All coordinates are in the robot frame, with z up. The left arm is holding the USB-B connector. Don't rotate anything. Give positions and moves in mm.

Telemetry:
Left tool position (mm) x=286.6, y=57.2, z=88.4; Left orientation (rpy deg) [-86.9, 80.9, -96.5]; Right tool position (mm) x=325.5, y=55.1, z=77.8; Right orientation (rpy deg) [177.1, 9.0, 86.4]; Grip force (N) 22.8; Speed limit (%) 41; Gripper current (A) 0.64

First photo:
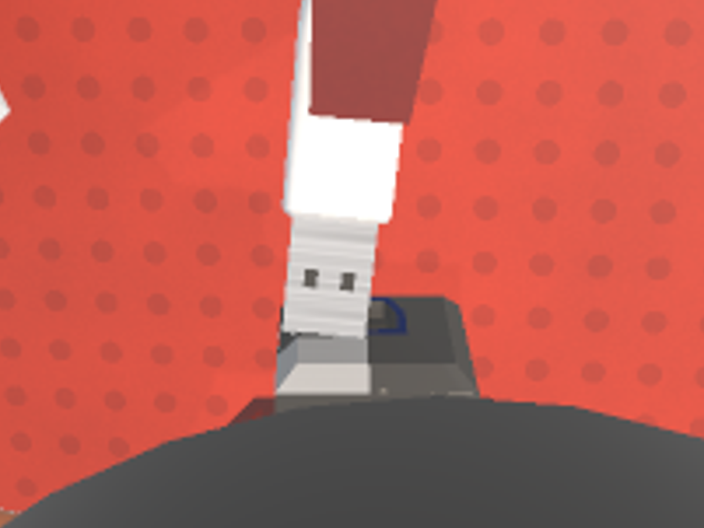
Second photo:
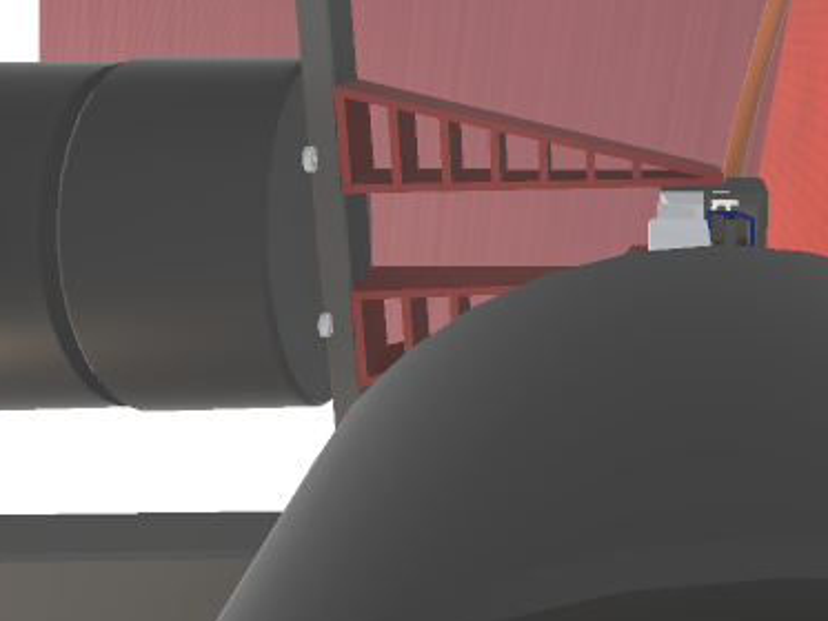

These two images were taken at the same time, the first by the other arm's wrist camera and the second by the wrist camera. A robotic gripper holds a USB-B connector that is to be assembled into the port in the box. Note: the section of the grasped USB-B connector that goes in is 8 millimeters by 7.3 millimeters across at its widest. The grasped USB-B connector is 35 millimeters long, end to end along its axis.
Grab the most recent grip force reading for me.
22.8 N
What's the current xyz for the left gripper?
x=286.6, y=57.2, z=88.4
